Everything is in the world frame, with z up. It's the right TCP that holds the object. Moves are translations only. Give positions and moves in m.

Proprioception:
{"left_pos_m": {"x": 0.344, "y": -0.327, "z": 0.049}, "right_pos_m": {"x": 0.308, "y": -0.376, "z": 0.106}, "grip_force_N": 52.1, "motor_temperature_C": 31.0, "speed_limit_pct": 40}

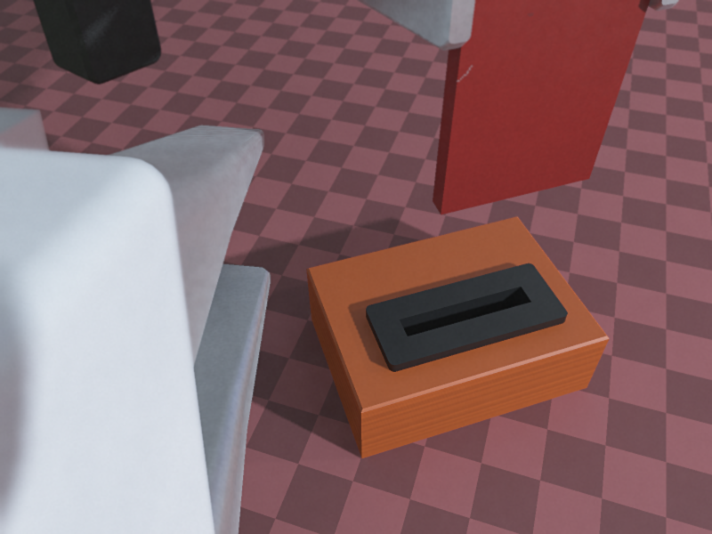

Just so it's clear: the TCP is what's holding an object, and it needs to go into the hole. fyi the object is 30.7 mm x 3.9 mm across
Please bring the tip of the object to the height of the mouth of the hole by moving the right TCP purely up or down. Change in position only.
{"x": 0.000, "y": 0.000, "z": -0.040}
